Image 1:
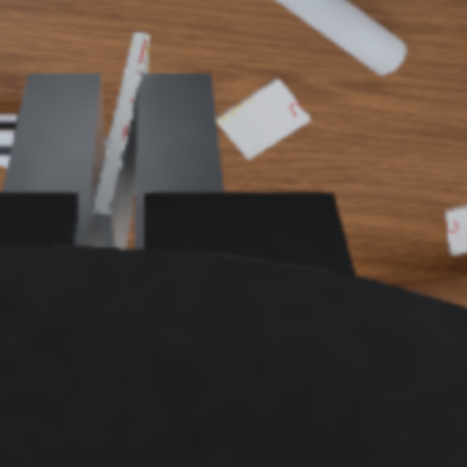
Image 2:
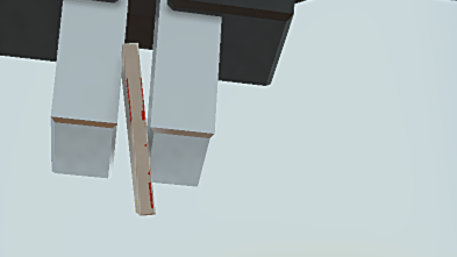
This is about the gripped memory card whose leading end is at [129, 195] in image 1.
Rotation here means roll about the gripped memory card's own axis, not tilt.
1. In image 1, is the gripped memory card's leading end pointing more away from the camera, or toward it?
Away

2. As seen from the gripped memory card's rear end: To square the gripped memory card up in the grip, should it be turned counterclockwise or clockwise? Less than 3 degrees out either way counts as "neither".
Counterclockwise
